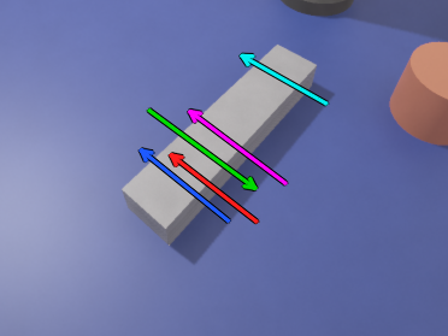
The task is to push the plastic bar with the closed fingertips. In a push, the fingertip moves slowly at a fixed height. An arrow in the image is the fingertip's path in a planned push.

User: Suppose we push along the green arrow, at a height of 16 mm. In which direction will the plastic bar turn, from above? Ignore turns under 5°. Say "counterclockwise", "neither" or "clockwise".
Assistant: counterclockwise
